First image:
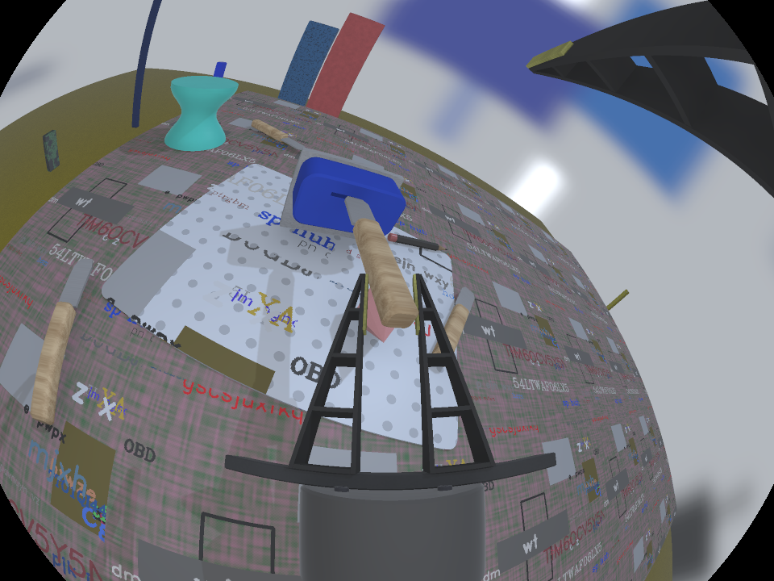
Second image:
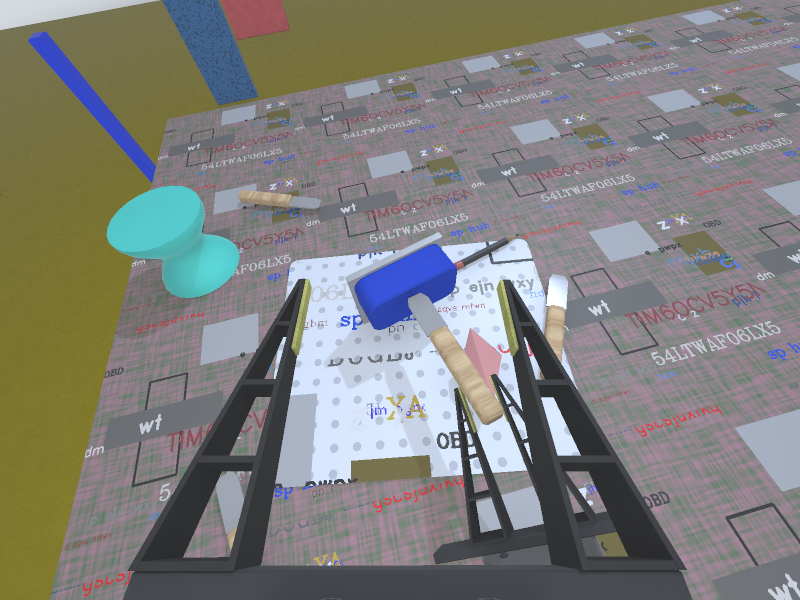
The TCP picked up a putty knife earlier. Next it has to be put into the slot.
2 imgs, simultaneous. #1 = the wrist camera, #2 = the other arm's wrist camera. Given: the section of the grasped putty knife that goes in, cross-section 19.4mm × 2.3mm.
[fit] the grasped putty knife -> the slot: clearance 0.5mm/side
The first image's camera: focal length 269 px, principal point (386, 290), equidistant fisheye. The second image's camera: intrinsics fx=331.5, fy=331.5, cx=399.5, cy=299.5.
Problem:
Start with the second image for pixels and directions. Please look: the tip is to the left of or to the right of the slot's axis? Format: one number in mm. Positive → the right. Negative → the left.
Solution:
9.2

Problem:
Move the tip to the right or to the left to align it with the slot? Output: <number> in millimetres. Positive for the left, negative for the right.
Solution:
9.2

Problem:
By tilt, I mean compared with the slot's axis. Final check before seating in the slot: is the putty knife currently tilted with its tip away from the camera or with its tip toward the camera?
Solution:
It is tilted with its tip 7° away from the camera.

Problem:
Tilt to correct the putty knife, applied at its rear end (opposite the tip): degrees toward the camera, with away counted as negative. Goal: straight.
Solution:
-7°

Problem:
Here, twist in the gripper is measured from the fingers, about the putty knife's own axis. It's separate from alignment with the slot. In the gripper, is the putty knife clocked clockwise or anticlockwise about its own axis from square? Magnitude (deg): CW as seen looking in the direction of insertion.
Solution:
25° clockwise

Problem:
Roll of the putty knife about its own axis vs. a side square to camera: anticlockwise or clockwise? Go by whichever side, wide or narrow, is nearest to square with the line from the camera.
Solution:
Clockwise

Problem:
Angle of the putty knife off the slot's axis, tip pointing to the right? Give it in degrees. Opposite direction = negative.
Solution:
1

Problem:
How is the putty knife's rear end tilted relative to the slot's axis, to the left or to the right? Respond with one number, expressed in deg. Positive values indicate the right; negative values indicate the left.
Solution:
-1
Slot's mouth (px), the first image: (343, 196)
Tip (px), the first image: (354, 198)
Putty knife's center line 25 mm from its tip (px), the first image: (360, 213)
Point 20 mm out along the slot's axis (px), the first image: (347, 210)
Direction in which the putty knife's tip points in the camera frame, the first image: [-0.26, -0.70, 0.66]
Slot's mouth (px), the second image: (404, 299)
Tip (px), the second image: (414, 295)
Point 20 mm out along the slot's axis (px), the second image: (415, 316)
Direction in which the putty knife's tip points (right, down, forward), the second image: [-0.42, -0.69, 0.59]
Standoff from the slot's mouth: 1.9 mm
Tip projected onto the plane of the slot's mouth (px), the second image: (413, 294)
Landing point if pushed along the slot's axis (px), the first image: (354, 197)
